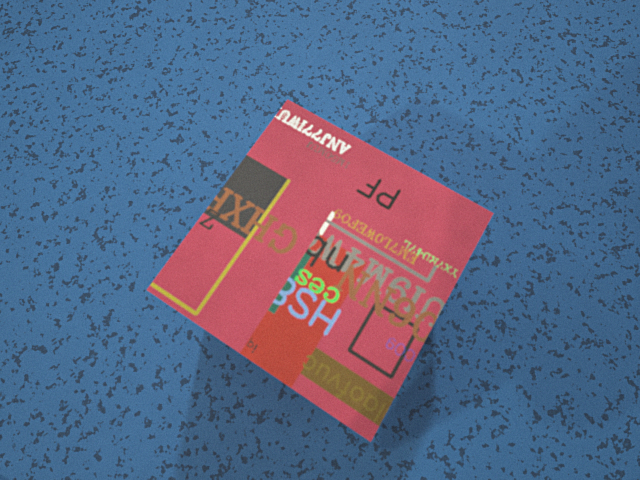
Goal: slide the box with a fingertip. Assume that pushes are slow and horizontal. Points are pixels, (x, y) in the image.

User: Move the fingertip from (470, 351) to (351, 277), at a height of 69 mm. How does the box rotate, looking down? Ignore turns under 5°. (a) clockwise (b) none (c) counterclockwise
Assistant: b
